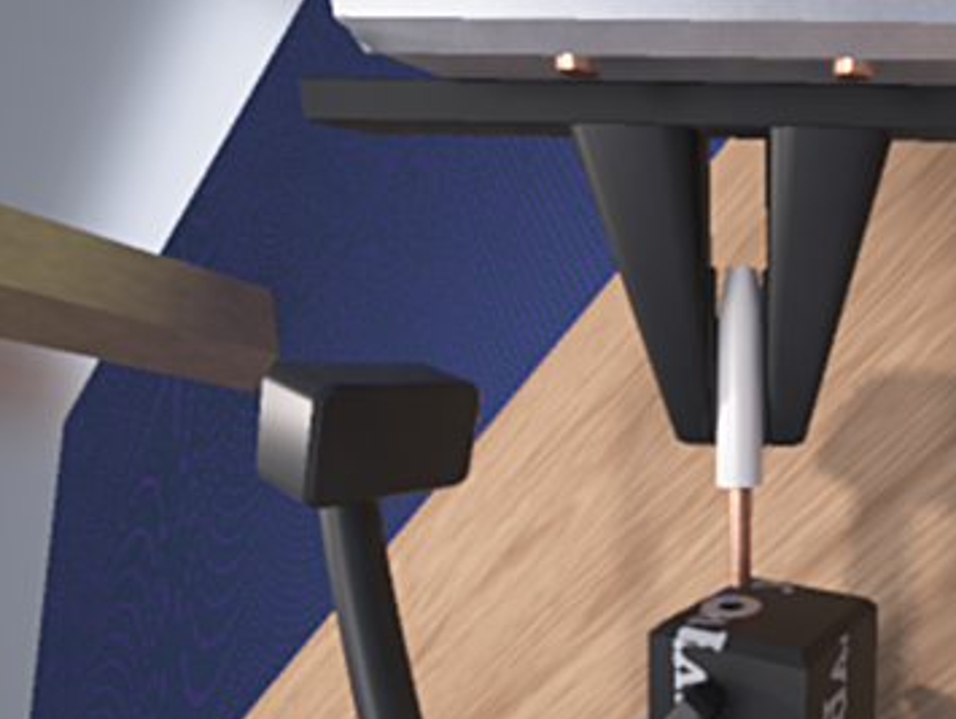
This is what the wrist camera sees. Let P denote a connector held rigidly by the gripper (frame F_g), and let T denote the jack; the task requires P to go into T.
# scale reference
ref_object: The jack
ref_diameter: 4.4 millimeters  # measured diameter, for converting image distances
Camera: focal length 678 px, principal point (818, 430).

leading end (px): (739, 585)
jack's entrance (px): (731, 606)
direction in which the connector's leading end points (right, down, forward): [-0.02, 0.99, 0.11]
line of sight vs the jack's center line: 69 degrees
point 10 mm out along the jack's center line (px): (731, 547)
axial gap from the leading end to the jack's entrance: 1.9 mm
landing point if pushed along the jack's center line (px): (739, 596)
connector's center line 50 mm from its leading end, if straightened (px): (741, 293)
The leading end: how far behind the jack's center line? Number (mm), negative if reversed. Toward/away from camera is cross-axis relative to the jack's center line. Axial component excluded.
4.6
